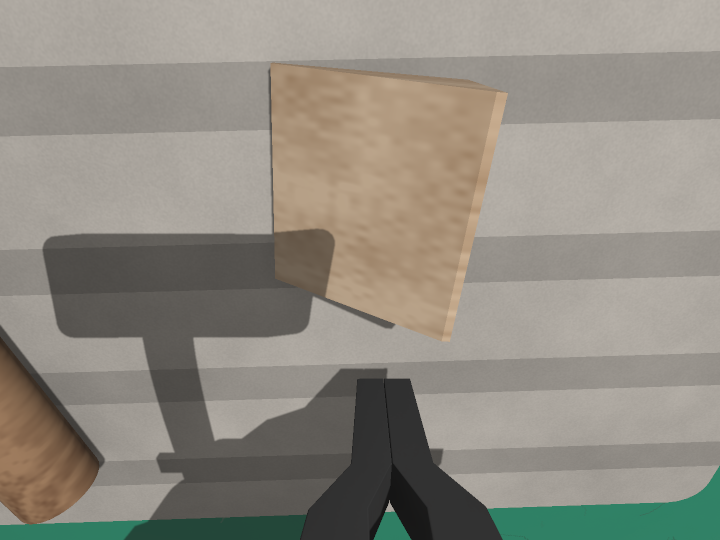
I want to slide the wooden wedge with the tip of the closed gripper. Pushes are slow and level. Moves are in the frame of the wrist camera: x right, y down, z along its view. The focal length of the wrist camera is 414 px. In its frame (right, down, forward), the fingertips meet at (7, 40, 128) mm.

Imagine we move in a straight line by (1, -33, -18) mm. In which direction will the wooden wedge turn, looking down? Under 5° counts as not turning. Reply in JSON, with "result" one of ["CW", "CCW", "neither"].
{"result": "neither"}

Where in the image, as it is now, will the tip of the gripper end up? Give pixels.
(390, 295)
